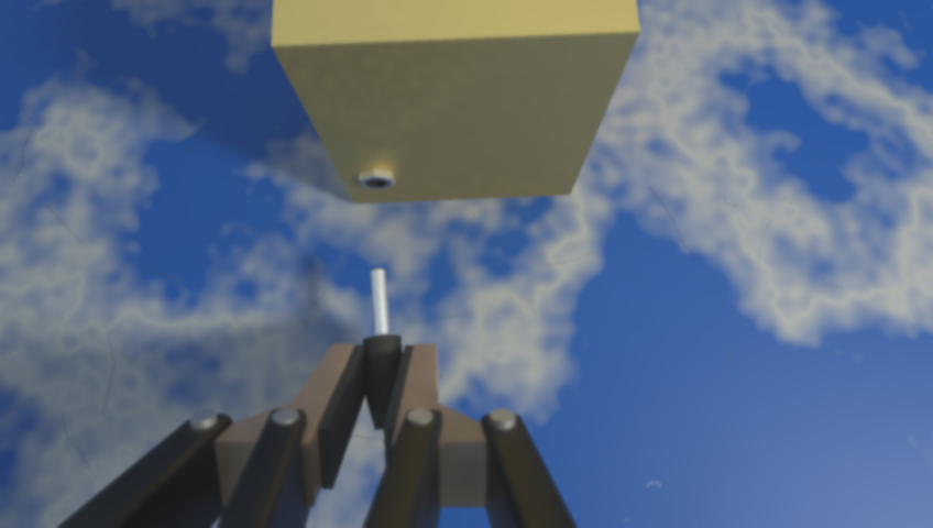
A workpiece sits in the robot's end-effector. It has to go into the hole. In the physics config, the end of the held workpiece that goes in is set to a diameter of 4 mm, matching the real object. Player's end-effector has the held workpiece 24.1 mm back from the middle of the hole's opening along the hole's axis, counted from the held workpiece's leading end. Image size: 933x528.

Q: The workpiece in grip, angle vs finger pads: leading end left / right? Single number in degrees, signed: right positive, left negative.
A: -6
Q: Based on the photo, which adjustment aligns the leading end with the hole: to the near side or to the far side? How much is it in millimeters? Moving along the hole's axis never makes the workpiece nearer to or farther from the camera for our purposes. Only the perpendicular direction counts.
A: 0 mm
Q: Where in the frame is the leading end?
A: x=377, y=269
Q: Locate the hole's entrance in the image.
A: x=377, y=183
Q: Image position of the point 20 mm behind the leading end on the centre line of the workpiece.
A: x=382, y=346
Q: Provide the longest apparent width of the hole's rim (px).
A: 16
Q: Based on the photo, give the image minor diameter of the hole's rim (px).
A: 6
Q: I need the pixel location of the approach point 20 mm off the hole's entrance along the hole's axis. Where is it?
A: x=377, y=254
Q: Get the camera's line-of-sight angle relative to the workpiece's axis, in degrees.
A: 74
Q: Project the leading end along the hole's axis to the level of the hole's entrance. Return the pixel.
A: x=377, y=183
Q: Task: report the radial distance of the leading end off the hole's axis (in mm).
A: 0
